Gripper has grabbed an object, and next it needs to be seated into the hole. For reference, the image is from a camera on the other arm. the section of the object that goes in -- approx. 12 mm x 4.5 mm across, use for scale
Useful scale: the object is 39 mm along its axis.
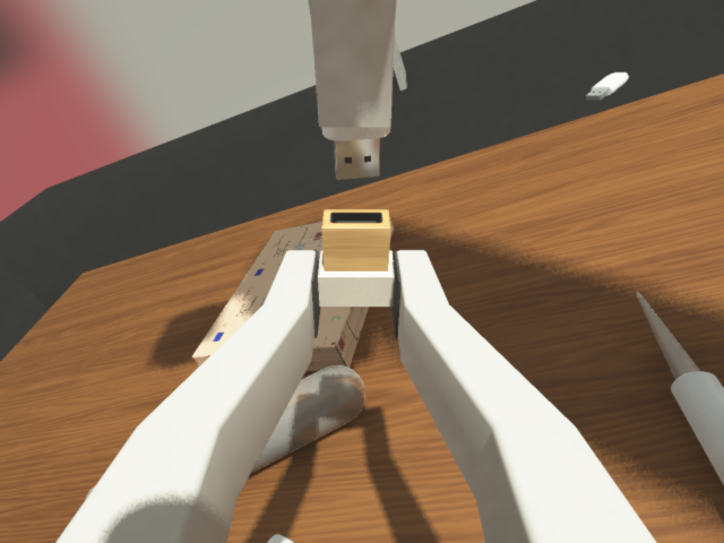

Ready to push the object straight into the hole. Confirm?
Not yet. Tilt the object's back end 3° farther from the camera, pivoting on its tip. Roll it 7° clockwise, as seen from its back end. Move the object 23.2 mm closer to the camera. Then guide it straight in.
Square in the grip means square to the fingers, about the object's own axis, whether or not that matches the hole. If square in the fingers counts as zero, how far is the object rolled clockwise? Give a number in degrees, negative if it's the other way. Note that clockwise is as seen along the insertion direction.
-9
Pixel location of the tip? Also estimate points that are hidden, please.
(357, 174)
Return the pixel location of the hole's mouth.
(356, 217)
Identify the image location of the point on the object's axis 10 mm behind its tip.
(356, 141)
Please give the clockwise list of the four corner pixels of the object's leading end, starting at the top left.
(335, 172), (376, 169), (379, 177), (336, 180)
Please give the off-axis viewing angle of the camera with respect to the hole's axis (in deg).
60°
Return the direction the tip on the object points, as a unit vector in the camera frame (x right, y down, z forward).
[0.01, 0.77, 0.64]
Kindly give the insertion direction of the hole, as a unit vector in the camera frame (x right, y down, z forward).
[0.00, 0.80, 0.60]
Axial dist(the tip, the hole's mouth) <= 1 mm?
Yes
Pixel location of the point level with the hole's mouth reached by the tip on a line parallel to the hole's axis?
(357, 176)
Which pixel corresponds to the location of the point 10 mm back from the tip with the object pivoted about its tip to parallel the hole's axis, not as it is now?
(357, 140)
